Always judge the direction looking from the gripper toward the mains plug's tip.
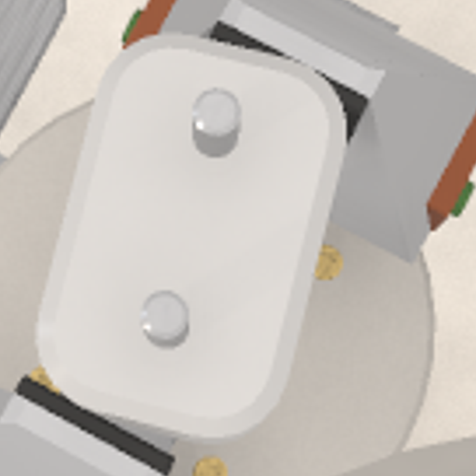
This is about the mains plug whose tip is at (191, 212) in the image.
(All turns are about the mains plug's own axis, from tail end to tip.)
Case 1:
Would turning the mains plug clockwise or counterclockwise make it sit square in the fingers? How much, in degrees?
counterclockwise, 14°
